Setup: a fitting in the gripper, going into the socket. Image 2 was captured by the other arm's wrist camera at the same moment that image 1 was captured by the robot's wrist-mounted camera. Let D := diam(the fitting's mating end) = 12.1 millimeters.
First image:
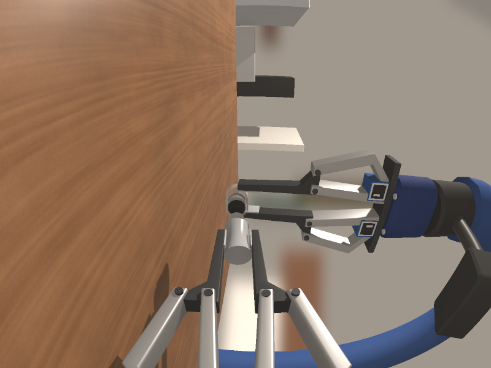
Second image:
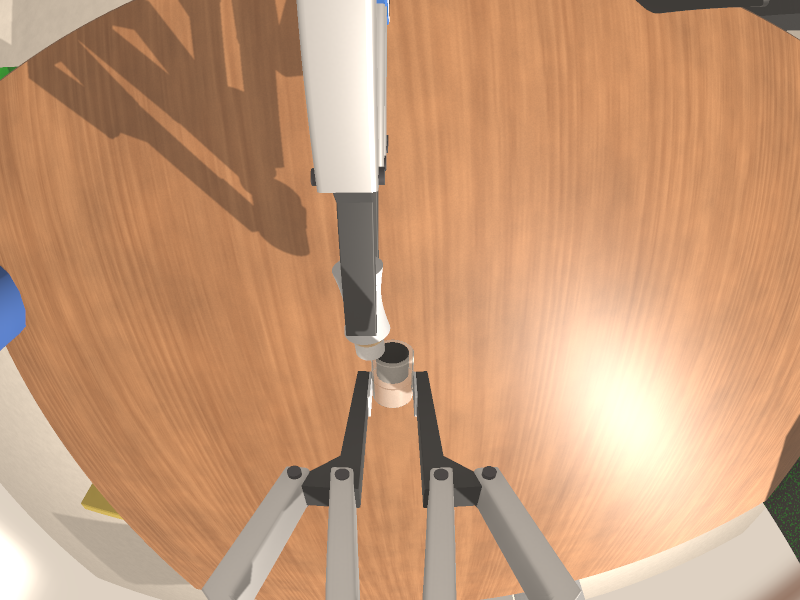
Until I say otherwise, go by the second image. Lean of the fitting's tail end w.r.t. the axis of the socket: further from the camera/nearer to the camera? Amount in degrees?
nearer, 2.3°
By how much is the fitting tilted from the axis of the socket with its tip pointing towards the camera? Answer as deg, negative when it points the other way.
-2.3
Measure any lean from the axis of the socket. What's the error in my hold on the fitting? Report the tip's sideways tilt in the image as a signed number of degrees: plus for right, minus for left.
4.7°
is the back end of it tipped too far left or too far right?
left
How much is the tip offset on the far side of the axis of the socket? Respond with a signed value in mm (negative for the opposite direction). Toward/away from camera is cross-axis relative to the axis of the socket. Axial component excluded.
1
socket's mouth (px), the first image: (236, 207)
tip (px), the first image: (236, 218)
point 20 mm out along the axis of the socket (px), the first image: (236, 222)
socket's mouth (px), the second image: (392, 352)
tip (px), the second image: (370, 350)
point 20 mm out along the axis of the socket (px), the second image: (392, 312)
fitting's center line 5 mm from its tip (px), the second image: (369, 341)
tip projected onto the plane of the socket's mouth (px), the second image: (370, 352)
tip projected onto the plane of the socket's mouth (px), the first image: (236, 217)
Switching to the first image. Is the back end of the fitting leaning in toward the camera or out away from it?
away
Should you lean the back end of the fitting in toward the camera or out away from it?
toward
